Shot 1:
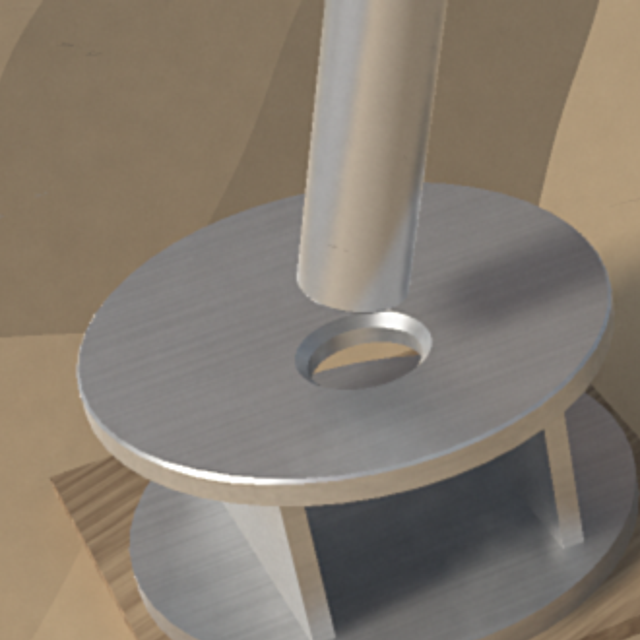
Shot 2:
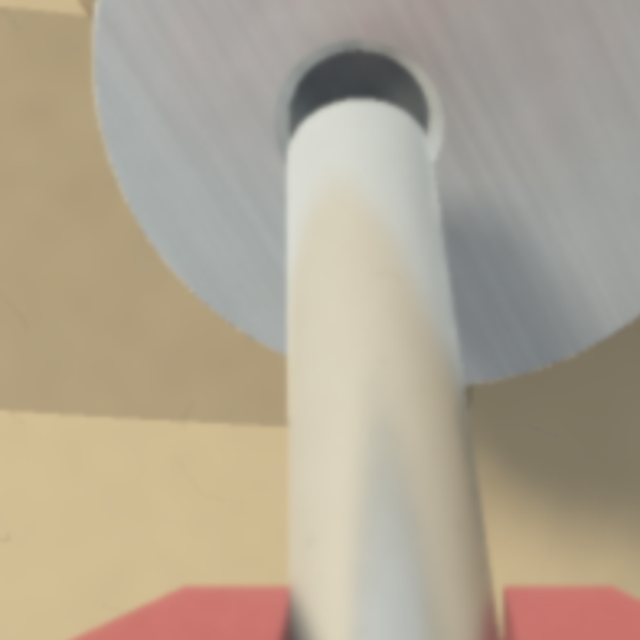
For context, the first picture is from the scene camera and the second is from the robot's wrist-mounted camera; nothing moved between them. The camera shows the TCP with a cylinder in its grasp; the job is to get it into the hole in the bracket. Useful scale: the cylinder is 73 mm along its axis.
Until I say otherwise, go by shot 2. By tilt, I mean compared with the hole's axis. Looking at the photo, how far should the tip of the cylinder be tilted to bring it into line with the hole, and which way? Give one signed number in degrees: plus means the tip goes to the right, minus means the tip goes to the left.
5°
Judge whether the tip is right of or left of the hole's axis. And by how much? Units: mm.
0.3 mm right
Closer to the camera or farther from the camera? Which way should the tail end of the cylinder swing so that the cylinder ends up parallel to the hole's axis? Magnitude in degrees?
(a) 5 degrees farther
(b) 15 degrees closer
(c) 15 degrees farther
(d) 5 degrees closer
b
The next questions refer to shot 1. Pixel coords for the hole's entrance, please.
x=363, y=350
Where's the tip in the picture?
x=352, y=288
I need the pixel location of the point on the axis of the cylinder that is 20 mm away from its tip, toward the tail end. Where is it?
x=369, y=145
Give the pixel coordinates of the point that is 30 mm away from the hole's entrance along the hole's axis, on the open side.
x=319, y=143
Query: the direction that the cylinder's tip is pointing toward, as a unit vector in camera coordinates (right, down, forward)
[-0.18, 0.80, 0.57]
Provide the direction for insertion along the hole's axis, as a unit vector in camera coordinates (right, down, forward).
[0.09, 0.77, 0.63]
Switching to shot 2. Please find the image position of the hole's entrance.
x=358, y=124
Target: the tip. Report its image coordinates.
x=359, y=157
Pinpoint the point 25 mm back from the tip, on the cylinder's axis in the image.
x=372, y=333
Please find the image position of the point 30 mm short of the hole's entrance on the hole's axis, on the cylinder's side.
x=349, y=240
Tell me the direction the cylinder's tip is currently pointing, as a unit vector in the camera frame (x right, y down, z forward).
[-0.07, -0.69, 0.72]
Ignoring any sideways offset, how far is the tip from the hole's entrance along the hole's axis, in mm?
9.2 mm
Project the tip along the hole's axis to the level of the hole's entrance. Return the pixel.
x=361, y=126
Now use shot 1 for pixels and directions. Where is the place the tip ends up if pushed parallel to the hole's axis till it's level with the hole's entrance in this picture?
x=365, y=348
